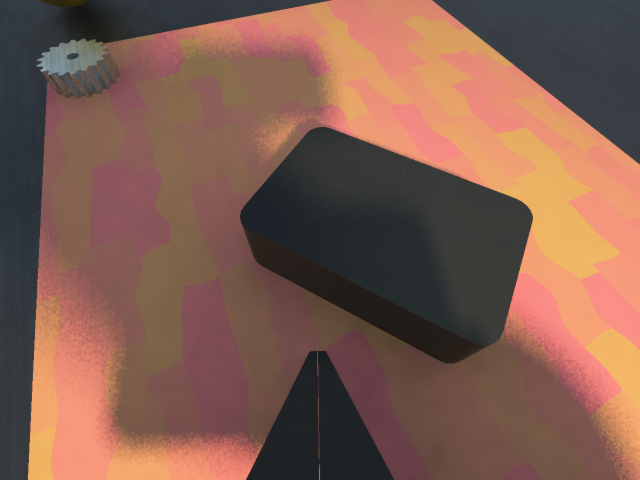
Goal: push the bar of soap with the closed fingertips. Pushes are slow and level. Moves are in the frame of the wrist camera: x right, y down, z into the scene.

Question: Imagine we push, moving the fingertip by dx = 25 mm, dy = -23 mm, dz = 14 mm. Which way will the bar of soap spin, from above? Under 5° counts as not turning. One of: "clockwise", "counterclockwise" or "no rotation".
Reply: counterclockwise

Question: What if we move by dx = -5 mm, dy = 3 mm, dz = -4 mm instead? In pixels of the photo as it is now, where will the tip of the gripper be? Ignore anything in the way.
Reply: (300, 372)

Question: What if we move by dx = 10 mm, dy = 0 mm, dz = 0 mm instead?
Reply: (348, 356)

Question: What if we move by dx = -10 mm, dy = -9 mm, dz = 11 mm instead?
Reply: (288, 318)

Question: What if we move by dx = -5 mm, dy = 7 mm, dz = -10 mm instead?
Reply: (297, 395)

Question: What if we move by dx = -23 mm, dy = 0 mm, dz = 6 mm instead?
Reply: (247, 350)
